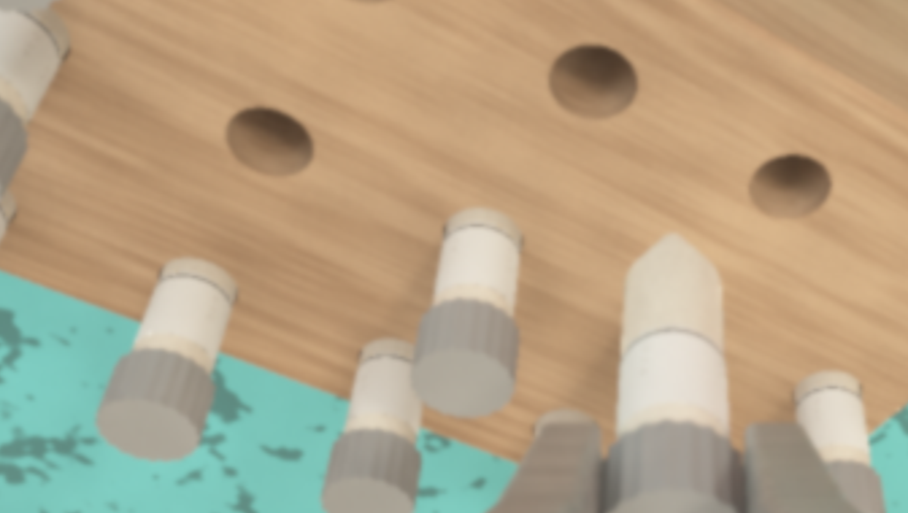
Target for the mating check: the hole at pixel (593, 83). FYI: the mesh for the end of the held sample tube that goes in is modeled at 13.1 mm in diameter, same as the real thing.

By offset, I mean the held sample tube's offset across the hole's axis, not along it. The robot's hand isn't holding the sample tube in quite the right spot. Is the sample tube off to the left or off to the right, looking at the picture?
It's off to the right.
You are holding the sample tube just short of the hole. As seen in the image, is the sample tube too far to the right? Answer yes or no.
Yes
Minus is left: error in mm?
13 mm
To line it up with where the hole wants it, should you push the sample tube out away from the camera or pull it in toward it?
Pull in
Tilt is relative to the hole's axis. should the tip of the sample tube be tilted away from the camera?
no
